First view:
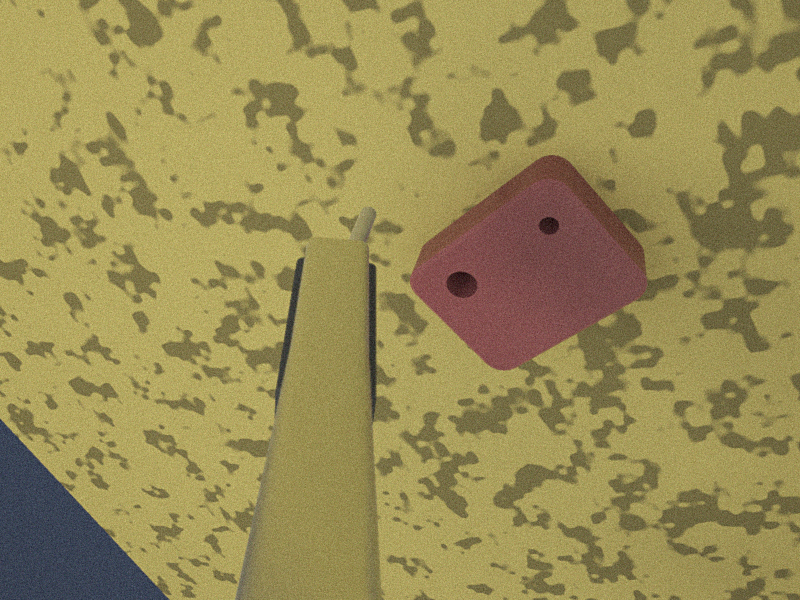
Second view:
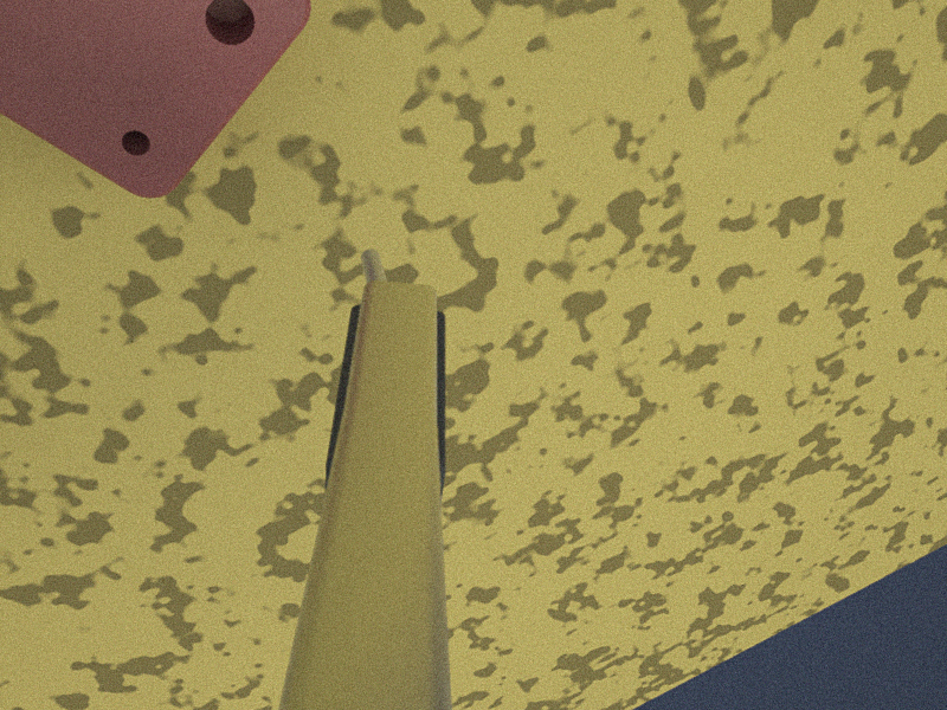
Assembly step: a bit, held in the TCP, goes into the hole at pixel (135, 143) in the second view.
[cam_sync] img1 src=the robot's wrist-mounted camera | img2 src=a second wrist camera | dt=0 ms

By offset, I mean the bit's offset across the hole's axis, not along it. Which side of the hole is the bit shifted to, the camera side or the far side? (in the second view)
The far side, 12.8 mm.
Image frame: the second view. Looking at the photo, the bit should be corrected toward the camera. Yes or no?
Yes
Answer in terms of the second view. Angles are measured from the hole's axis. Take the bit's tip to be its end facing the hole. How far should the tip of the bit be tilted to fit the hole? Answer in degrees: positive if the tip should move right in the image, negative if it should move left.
-3°
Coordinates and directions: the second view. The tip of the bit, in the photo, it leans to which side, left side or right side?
right
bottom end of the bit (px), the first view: (368, 212)
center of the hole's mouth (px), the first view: (548, 225)
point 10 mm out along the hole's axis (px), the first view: (546, 247)
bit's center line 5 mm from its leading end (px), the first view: (363, 225)
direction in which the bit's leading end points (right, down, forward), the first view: [0.17, -0.59, 0.79]
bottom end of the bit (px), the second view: (370, 256)
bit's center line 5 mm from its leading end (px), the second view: (373, 271)
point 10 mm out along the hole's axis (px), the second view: (134, 167)
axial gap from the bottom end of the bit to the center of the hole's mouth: 26.8 mm
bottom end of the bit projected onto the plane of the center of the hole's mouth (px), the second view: (345, 187)
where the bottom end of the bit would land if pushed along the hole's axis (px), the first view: (398, 158)
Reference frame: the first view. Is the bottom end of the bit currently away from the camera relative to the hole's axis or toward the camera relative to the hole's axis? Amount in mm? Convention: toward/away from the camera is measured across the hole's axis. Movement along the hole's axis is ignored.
toward, 5.4 mm
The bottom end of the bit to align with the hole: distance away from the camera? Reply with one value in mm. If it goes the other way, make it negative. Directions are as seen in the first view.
5.4
